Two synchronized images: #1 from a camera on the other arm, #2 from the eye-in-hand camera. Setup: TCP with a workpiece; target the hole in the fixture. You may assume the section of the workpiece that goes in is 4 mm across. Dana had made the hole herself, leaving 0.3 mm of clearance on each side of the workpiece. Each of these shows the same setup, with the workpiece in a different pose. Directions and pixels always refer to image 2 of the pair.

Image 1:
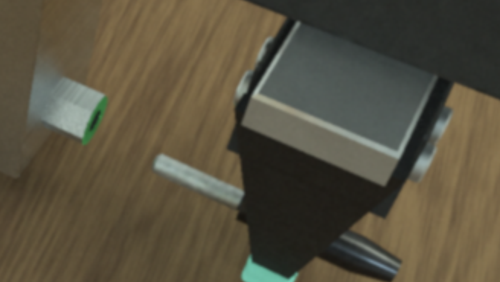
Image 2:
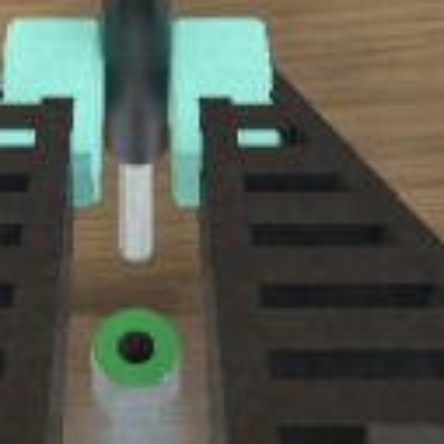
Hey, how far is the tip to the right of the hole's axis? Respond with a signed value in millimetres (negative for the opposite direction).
0
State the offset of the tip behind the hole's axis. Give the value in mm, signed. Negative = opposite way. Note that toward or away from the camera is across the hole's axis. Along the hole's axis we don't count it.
4
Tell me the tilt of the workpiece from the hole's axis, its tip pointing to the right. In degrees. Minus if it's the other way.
0.0

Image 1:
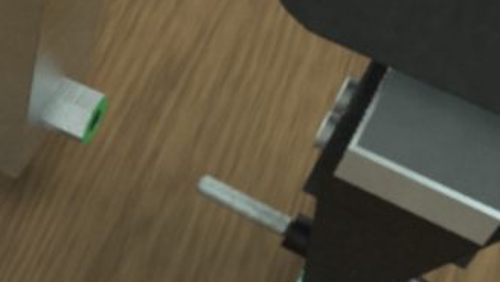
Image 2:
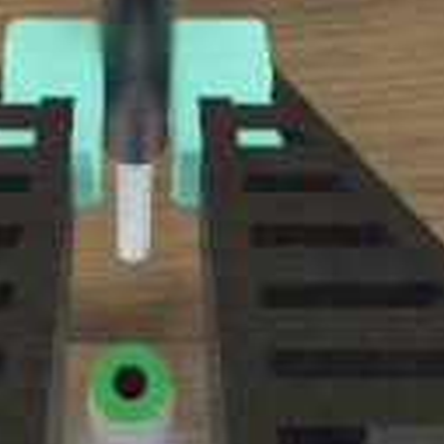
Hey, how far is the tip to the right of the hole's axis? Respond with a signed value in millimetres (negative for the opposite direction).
0
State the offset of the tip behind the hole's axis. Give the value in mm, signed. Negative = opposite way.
3
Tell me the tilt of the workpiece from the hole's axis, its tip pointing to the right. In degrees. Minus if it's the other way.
-1.0

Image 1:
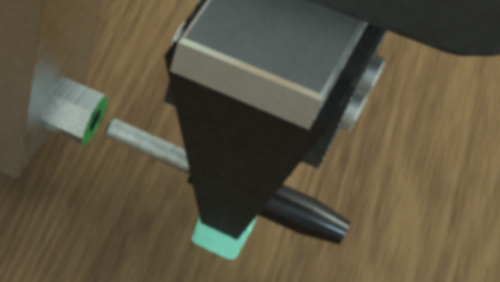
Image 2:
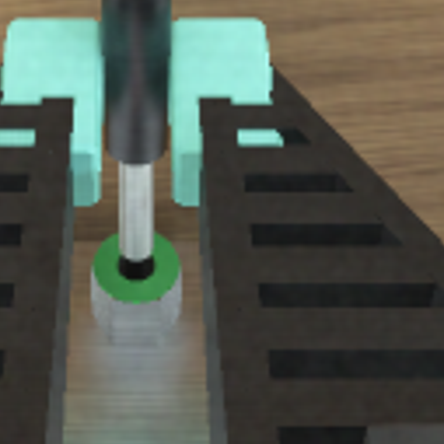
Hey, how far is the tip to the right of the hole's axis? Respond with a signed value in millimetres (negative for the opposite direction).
0
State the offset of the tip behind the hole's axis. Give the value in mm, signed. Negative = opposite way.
0
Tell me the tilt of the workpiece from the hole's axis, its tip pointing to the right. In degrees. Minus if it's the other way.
0.0

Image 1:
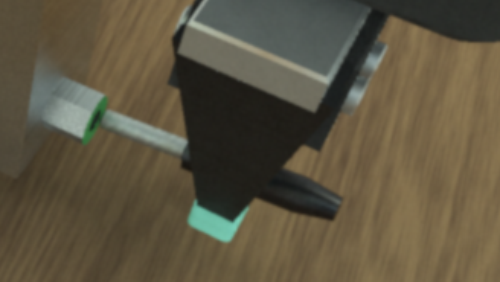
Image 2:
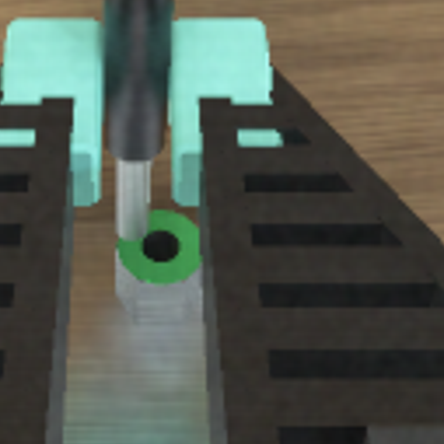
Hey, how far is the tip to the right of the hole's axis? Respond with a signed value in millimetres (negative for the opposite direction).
-4
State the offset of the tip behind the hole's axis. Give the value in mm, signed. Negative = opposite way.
2
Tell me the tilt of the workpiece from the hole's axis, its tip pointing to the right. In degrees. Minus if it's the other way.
-1.0

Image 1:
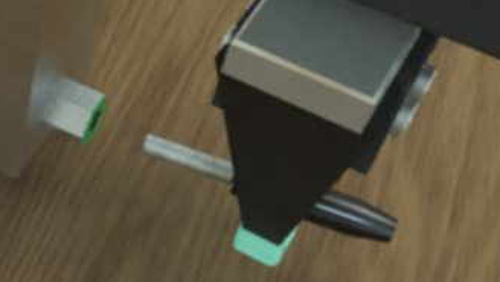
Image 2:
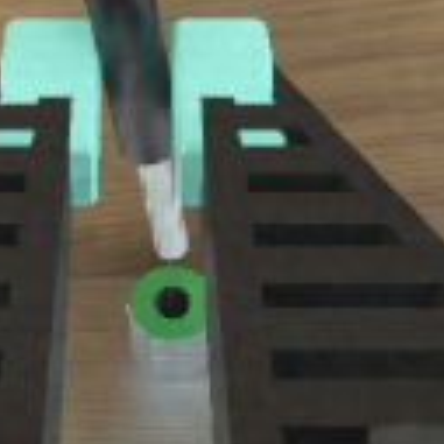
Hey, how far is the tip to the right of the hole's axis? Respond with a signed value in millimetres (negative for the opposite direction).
0
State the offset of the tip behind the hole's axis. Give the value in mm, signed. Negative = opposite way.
0
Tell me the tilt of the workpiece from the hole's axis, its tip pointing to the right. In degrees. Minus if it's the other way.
6.8
